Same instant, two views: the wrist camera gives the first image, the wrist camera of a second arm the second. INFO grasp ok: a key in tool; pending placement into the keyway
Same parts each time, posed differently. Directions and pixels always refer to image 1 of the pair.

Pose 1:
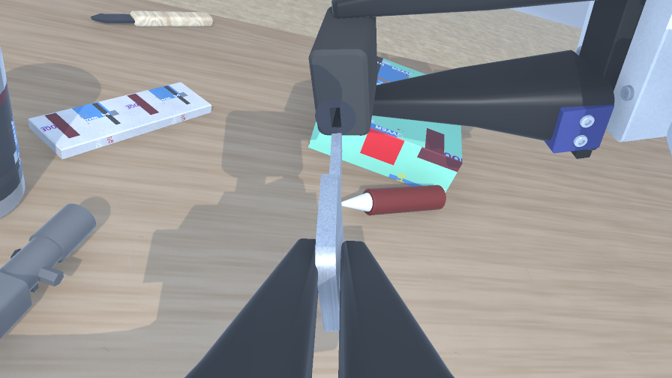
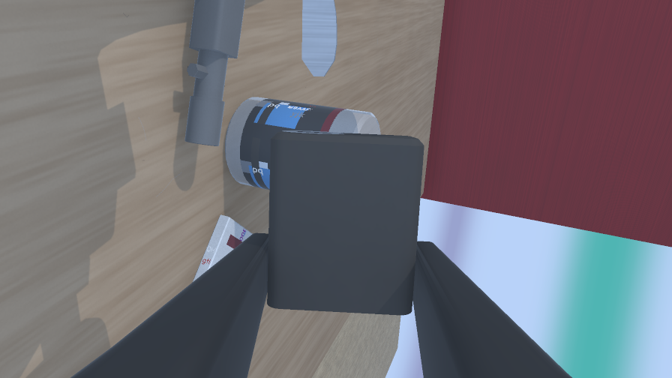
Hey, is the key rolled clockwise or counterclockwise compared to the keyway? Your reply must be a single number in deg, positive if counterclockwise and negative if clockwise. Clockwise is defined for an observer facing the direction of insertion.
-1
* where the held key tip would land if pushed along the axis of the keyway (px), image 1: x=342, y=115
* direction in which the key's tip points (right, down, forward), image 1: [0.03, -0.67, 0.74]

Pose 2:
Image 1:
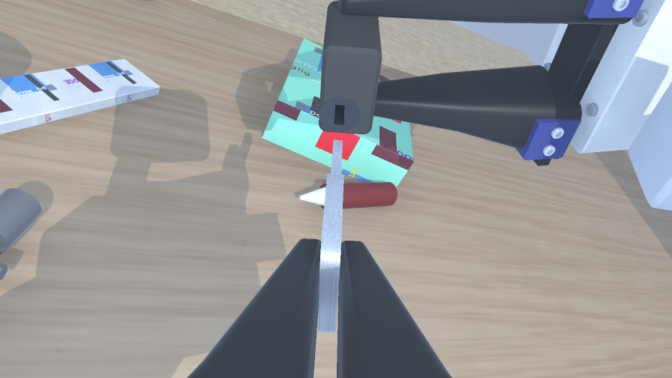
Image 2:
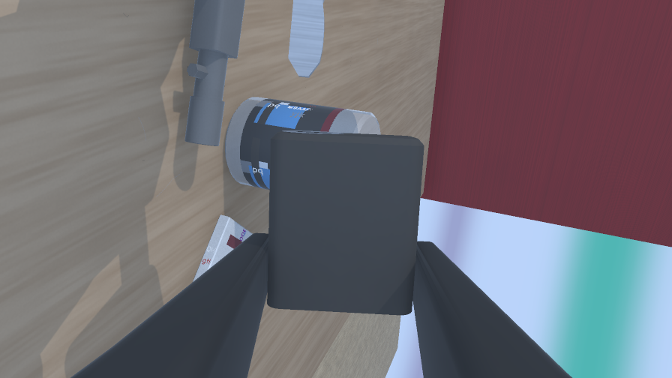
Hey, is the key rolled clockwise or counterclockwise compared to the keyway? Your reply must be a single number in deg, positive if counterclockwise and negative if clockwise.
2
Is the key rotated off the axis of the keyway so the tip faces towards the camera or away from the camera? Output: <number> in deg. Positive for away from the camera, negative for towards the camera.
4
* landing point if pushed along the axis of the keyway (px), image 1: x=338, y=121
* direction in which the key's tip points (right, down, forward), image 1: [0.04, -0.63, 0.78]

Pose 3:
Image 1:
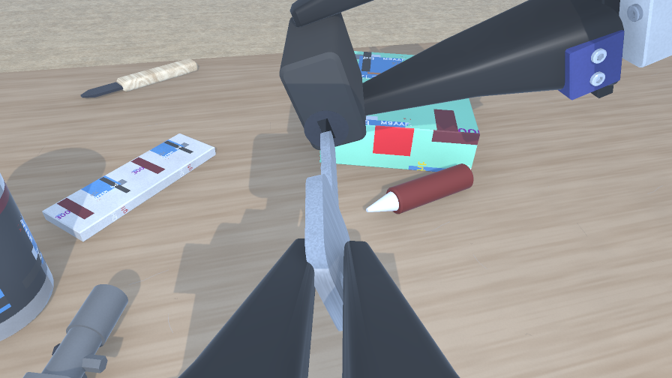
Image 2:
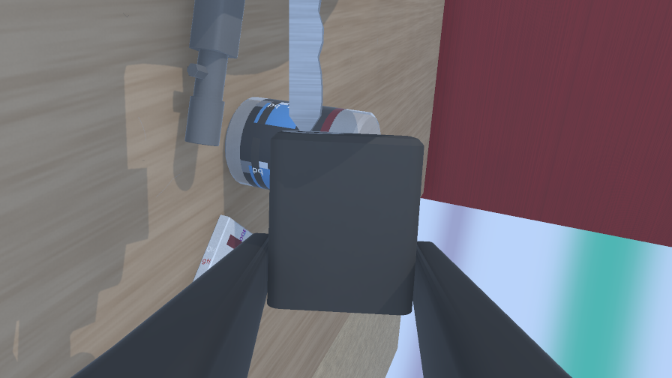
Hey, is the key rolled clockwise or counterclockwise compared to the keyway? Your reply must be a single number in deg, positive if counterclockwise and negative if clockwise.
-4
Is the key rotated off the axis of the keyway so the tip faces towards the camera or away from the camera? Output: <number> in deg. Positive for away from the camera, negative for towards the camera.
0
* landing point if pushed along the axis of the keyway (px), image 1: x=327, y=133
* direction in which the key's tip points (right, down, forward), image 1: [-0.04, -0.68, 0.73]

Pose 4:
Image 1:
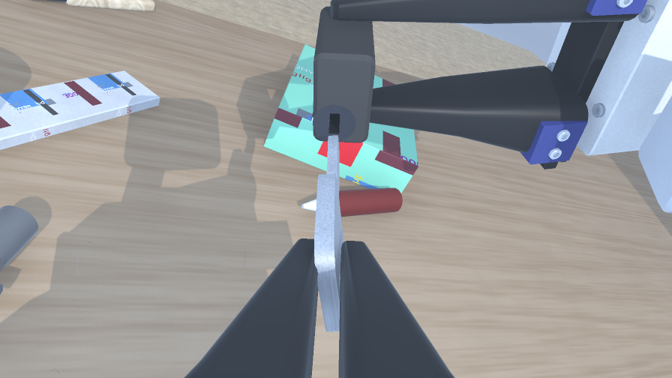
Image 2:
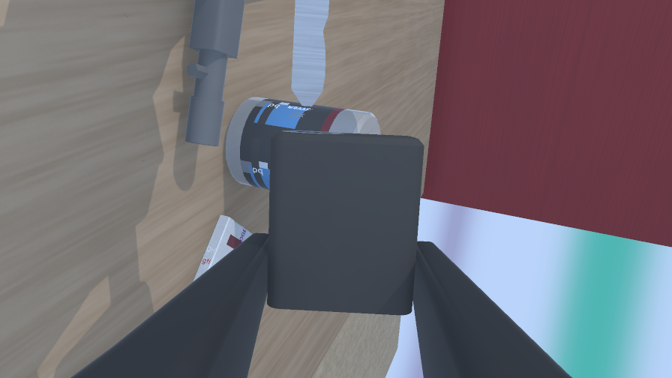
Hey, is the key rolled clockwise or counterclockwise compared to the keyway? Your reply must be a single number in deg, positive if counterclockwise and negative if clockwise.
7
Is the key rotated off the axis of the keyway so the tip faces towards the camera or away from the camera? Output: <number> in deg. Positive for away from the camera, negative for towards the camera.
1
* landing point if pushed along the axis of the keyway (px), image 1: x=334, y=127
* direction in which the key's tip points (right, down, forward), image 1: [0.01, -0.66, 0.75]

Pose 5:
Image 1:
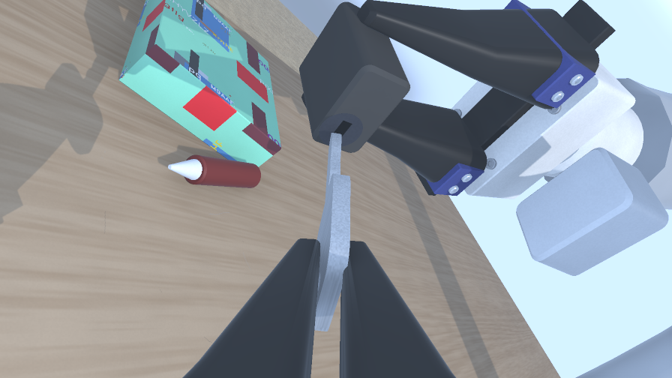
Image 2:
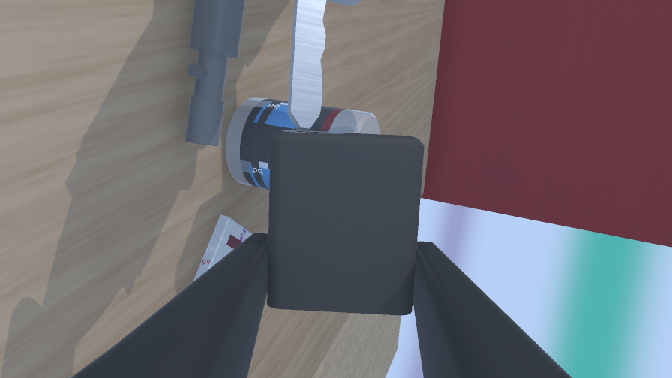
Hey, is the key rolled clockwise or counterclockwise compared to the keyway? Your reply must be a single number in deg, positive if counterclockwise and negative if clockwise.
22
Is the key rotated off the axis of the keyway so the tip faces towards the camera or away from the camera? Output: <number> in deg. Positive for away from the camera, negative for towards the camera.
10
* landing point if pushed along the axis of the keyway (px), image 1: x=335, y=134
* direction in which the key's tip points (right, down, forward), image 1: [0.03, -0.67, 0.74]
